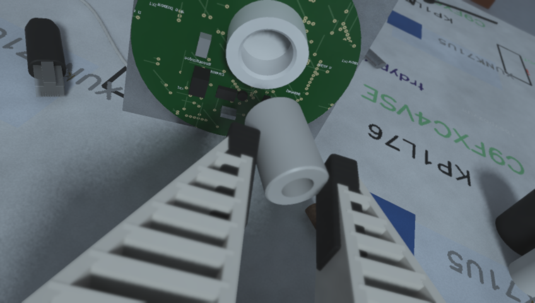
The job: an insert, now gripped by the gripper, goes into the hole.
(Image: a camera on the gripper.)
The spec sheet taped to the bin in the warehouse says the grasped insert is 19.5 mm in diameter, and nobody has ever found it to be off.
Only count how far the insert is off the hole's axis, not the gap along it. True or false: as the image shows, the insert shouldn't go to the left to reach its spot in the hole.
False
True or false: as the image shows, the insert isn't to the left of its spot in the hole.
True
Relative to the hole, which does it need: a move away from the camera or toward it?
toward
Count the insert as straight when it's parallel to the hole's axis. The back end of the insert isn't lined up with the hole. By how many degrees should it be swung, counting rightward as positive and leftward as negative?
-13°
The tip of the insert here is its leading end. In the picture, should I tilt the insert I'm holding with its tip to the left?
No
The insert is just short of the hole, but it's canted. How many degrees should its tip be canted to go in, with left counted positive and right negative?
-13°
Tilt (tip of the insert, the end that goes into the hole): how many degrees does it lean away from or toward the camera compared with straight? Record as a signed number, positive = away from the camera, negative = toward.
-7°
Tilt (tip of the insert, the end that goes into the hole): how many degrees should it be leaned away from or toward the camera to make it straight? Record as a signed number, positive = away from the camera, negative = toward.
7°
